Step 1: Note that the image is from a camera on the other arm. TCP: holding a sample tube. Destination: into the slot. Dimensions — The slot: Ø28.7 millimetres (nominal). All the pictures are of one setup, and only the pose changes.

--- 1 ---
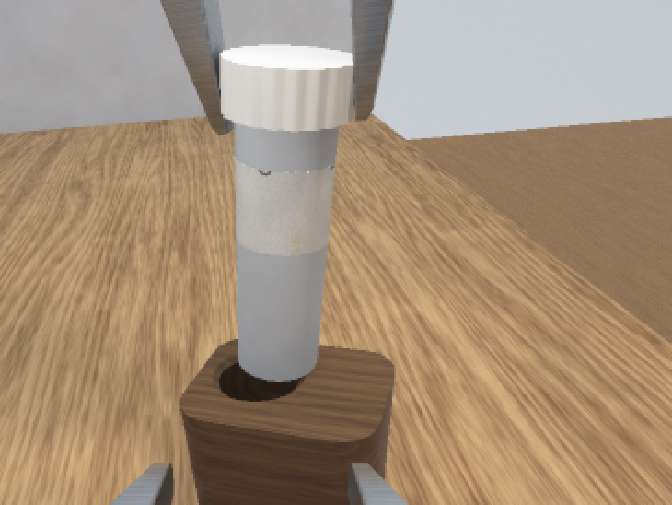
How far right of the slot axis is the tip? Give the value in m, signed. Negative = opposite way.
+0.007
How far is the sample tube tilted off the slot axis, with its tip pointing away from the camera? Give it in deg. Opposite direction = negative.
+2
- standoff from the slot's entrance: 0.002 m

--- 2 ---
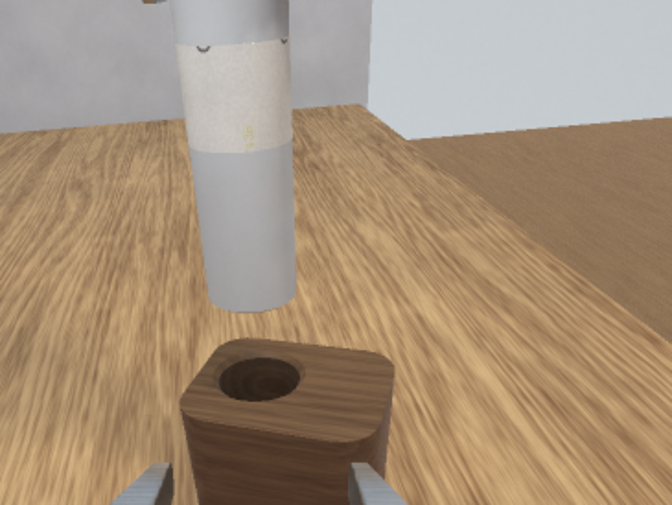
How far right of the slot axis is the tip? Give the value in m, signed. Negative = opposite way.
0.000
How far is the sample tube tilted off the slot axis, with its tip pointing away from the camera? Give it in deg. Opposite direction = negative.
0
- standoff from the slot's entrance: 0.030 m

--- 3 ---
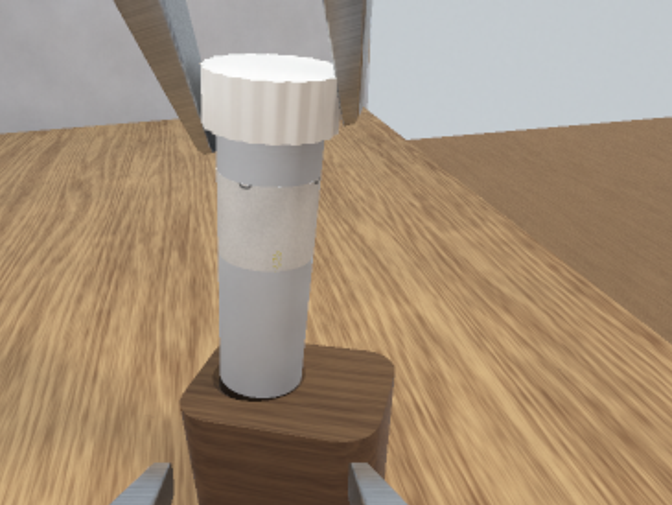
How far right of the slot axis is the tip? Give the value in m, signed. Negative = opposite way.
+0.001
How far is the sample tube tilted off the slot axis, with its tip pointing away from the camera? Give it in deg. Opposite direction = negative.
+3
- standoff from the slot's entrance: 0.001 m

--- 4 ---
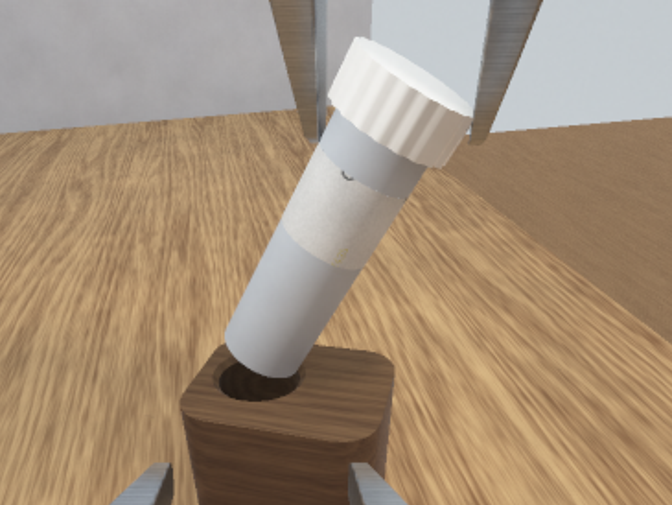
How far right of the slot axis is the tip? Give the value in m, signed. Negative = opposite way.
+0.001
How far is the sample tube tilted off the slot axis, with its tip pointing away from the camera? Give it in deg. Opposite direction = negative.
+8
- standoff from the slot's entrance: 0.008 m

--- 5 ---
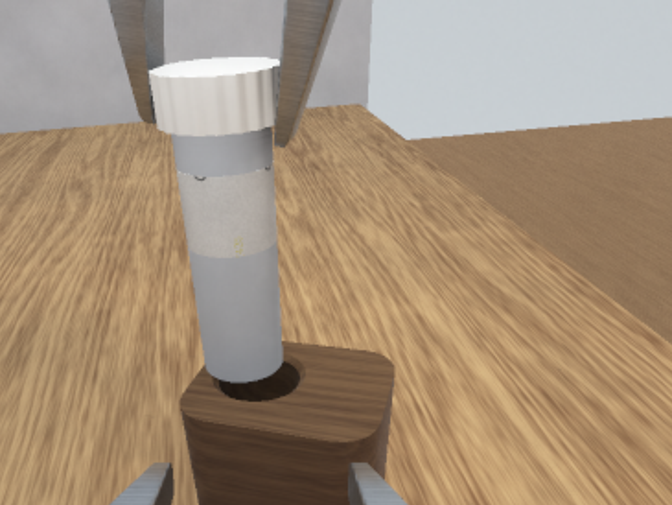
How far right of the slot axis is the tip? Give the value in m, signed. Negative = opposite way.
-0.005
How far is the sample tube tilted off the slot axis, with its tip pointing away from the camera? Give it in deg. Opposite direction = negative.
0
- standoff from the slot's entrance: 0.000 m

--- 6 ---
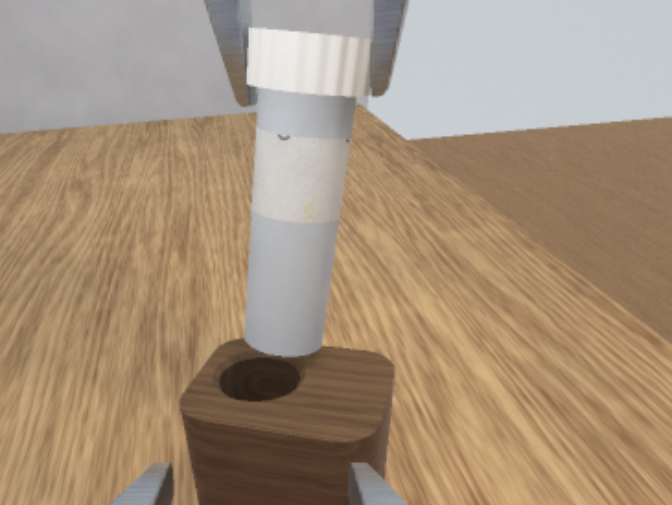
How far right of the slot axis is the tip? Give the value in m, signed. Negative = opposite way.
+0.009
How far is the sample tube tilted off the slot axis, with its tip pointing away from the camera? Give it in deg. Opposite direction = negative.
-5
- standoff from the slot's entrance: 0.006 m
